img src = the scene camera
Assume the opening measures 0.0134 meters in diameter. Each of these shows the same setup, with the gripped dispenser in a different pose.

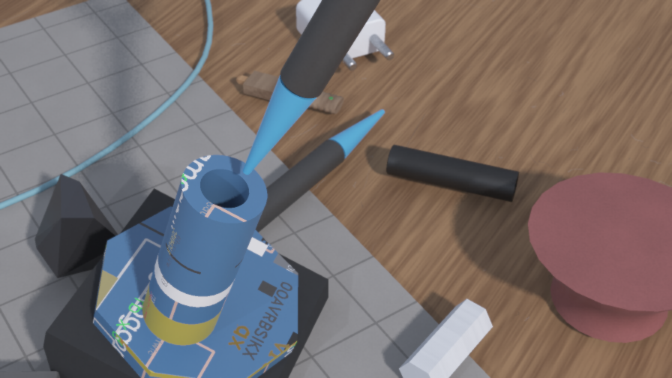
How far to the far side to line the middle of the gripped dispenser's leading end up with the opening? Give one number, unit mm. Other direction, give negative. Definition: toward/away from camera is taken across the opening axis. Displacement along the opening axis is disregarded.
-2

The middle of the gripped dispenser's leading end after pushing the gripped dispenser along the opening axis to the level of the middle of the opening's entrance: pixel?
[240, 187]

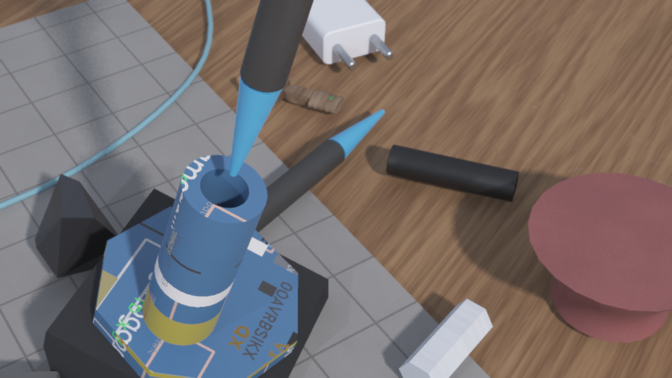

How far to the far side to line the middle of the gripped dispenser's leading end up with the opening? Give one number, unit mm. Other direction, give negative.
1

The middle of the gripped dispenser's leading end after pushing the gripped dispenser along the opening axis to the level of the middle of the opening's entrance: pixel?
[226, 192]

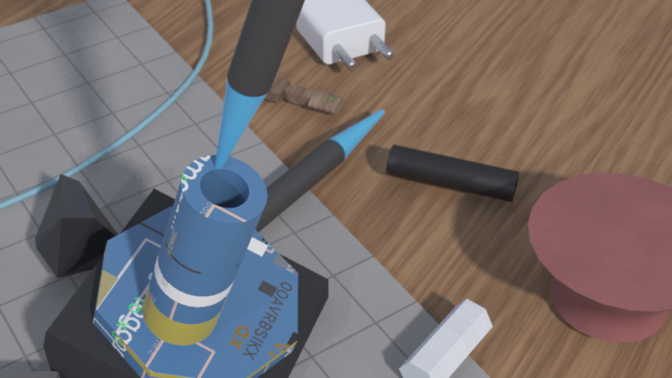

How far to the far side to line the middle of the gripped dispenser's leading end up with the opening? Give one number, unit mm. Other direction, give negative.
-7

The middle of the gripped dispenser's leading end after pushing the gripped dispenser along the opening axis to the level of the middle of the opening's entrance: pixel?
[218, 166]

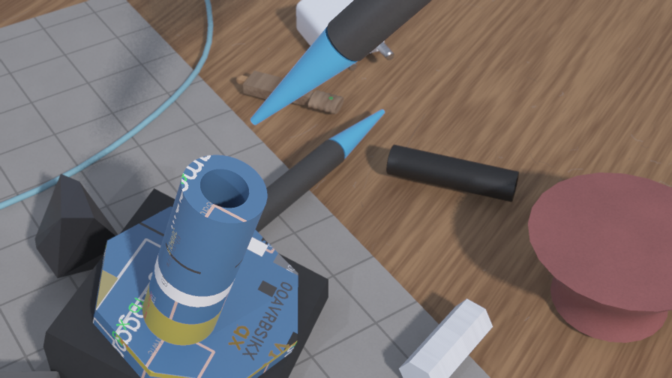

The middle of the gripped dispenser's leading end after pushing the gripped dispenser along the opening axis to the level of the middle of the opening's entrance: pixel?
[228, 189]

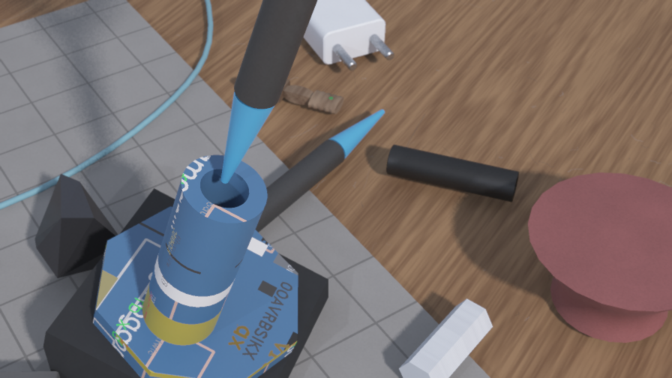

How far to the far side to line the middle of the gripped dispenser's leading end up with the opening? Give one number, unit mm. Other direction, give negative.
-1

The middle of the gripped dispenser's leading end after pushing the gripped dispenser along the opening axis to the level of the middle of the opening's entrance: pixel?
[223, 184]

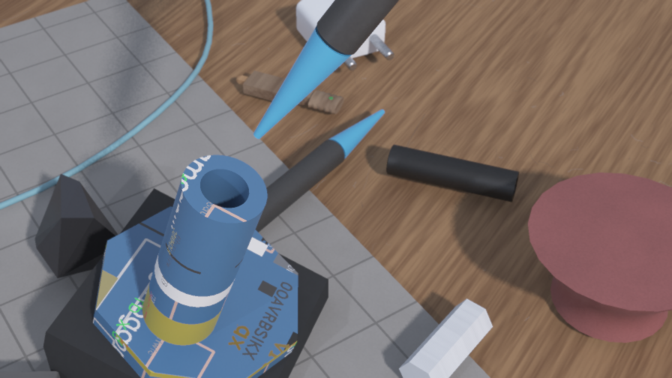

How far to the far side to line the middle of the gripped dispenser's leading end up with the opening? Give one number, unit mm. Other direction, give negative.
1

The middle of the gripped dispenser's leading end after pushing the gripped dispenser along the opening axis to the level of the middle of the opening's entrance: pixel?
[234, 194]

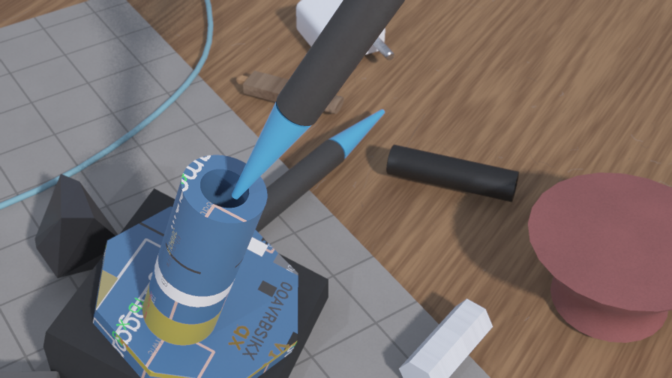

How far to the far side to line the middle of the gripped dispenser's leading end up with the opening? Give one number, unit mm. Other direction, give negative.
2

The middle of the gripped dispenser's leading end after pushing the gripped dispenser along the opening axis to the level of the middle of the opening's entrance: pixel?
[234, 198]

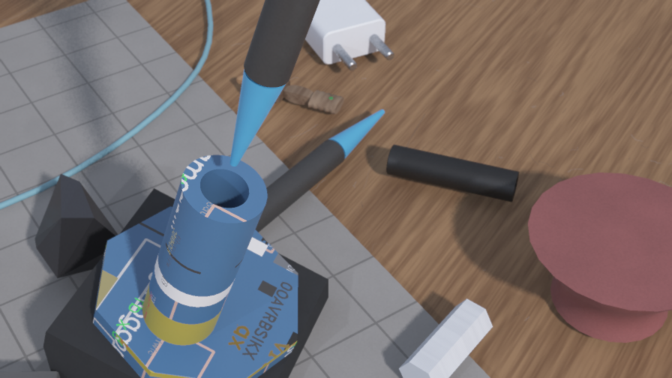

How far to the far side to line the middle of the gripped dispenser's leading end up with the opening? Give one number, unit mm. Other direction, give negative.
0

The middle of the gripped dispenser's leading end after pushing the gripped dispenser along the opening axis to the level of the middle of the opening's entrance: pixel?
[224, 188]
